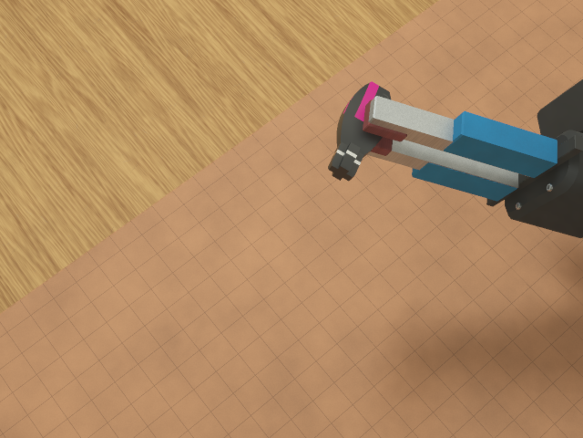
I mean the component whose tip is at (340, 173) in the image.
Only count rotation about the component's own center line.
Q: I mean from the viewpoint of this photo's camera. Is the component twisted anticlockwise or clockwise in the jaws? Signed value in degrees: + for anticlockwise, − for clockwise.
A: 1.1
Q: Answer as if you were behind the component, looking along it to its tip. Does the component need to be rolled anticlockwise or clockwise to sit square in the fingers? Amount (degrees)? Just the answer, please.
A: anticlockwise, 1.1°
